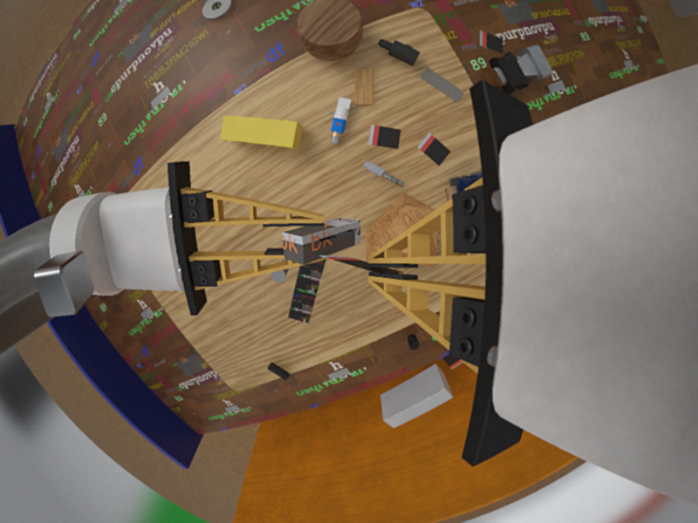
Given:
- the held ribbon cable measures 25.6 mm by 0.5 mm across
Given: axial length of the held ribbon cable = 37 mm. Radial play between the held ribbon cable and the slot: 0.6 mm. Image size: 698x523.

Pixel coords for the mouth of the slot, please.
(336, 235)

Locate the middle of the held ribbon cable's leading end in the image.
(335, 256)

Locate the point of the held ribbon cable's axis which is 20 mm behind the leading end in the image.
(364, 264)

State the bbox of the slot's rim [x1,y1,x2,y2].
[319, 229, 351, 242]

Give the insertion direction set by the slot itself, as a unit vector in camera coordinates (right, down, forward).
[-0.77, -0.22, 0.59]

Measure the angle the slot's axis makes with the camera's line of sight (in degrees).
50

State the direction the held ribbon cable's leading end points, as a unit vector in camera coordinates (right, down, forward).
[-0.79, -0.23, 0.57]

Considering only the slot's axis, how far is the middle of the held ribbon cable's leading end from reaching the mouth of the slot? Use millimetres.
1.7 mm

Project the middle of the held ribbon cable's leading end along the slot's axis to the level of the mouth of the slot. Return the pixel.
(332, 255)

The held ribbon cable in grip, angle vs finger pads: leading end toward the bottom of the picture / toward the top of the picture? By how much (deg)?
13° up

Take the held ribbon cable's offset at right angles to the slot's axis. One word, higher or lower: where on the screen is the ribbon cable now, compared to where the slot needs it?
lower

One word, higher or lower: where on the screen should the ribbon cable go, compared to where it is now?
higher

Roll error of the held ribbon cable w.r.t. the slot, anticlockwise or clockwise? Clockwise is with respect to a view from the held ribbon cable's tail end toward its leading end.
clockwise

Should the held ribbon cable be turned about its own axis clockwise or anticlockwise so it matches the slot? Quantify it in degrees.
17° anticlockwise

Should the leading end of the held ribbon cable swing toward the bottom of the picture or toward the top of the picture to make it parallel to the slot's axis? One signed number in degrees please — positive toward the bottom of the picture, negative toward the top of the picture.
0

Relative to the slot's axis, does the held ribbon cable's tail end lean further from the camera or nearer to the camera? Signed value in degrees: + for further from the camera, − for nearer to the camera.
2
